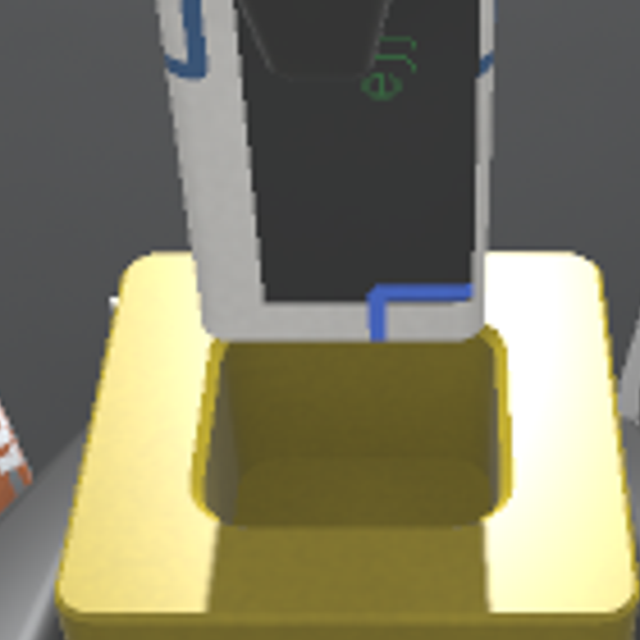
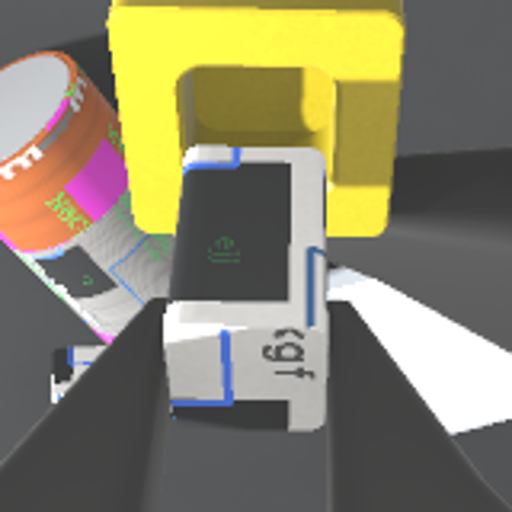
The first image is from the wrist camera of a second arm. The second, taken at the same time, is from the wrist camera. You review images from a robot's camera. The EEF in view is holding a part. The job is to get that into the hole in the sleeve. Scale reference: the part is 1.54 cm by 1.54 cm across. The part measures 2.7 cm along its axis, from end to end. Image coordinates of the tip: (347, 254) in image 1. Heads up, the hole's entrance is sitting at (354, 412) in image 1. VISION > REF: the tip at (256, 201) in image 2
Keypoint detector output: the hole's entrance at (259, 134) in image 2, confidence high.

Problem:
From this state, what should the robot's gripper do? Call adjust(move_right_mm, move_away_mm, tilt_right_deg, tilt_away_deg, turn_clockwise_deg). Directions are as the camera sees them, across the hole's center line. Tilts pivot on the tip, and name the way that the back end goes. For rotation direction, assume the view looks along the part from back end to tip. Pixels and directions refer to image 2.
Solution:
adjust(0.0, 0.0, 0, 0, 0)
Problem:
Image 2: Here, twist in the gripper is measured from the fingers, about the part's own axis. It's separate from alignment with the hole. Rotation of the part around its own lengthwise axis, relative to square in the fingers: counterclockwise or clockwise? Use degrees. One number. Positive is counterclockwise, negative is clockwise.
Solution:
0
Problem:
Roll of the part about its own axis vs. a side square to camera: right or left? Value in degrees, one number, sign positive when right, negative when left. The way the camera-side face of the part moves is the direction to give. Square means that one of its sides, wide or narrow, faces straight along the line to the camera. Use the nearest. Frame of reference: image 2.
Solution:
-3
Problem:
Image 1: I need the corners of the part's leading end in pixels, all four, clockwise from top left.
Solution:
(224, 176), (479, 176), (485, 342), (198, 342)
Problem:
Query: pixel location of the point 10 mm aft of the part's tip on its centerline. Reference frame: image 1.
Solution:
(340, 101)
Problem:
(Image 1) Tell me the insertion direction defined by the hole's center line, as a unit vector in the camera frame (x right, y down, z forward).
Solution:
[0.00, 0.69, 0.73]
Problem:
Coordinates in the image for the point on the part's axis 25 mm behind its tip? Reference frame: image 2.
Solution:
(248, 366)
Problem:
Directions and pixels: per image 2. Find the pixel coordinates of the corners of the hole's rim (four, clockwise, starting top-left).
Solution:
(179, 68), (337, 71), (332, 194), (189, 192)
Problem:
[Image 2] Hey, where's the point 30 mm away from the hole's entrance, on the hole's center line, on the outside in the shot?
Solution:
(251, 312)
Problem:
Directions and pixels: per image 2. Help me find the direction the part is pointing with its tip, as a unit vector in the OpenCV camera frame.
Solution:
[-0.02, -0.74, 0.67]
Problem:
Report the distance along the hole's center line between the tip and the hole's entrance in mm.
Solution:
12.4 mm
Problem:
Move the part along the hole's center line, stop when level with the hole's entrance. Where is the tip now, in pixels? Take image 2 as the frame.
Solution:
(259, 134)
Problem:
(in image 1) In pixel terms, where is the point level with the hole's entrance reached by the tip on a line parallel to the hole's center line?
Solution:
(354, 412)
